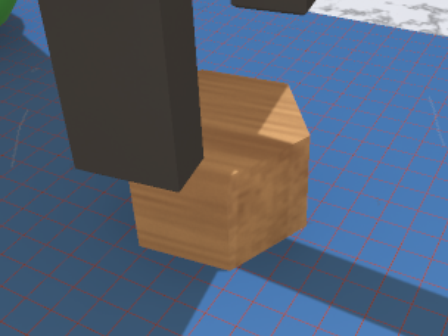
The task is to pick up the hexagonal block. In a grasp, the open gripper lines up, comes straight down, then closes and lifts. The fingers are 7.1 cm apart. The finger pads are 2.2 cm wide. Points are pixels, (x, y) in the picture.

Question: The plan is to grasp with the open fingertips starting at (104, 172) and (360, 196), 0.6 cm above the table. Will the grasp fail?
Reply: No
